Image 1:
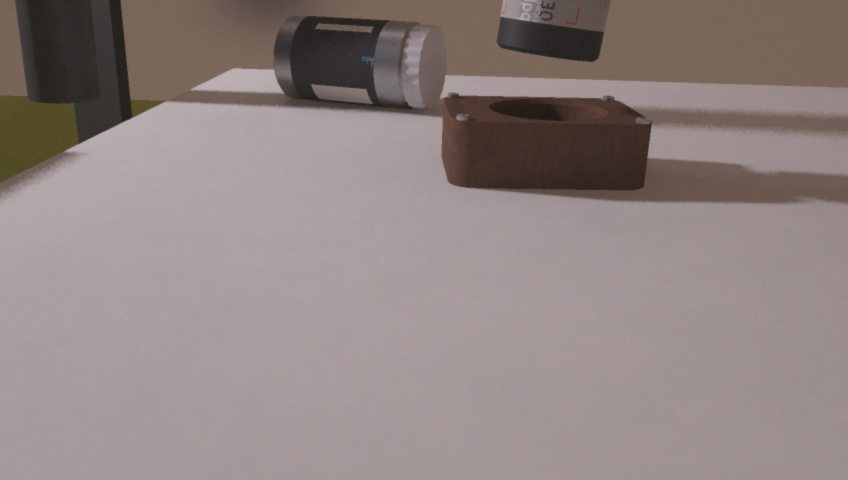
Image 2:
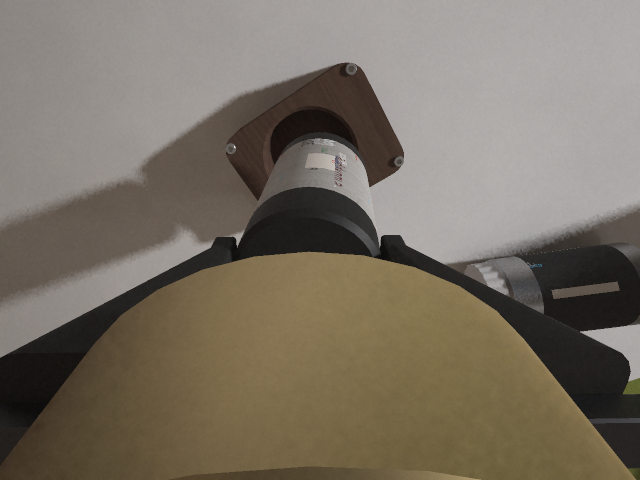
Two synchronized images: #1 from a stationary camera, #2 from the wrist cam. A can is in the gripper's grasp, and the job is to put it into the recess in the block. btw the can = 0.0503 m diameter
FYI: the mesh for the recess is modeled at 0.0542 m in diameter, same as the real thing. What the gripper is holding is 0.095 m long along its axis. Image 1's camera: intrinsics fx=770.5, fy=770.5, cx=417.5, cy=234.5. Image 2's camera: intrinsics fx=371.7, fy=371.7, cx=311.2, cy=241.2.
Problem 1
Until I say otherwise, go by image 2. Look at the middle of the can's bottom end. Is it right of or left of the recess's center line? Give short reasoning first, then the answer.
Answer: Leading end at (320, 177), recess at (310, 156)
Gap along the axis ≈ 25.6 mm
Pushed straight in, it lands at (319, 166)
Its miss has a component of 8.3 px right
Scale that way ≈ 1.64 px/mm
Offset = 8.3 / 1.64 = 5.1 mm
So: Right

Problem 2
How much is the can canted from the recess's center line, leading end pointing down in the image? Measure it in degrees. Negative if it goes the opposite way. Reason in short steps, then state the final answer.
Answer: Leading end at (320, 177)
50 mm back along its center line: (315, 218)
If it were straight, that would be at (324, 208)
The difference has a component of 10.0 px down in the image
At about 2.17 px/mm, that's 10.0 / 2.17 = 4.6 mm
Its rear end leans asin(4.6 / 50) = 5° that way, so its leading end points up in the image
So: -5

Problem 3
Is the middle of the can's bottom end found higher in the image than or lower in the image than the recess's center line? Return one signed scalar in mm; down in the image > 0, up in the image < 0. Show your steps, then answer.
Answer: Leading end at (320, 177), recess at (310, 156)
Gap along the axis ≈ 25.6 mm
Pushed straight in, it lands at (319, 166)
Its miss has a component of 9.7 px down in the image
Scale that way ≈ 1.63 px/mm
Offset = 9.7 / 1.63 = 6.0 mm
So: 6.0

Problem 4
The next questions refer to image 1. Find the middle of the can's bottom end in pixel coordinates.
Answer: (546, 54)

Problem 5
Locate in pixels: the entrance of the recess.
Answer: (547, 109)

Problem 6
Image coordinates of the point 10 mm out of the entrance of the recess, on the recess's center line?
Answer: (549, 88)

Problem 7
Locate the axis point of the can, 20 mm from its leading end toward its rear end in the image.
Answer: (554, 11)

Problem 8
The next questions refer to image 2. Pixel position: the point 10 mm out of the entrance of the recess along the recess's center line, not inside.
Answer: (311, 160)

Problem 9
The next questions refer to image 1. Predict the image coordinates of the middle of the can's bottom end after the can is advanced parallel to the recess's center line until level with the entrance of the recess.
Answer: (542, 106)

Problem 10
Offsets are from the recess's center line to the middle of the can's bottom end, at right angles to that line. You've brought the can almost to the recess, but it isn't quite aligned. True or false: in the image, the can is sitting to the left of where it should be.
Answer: True
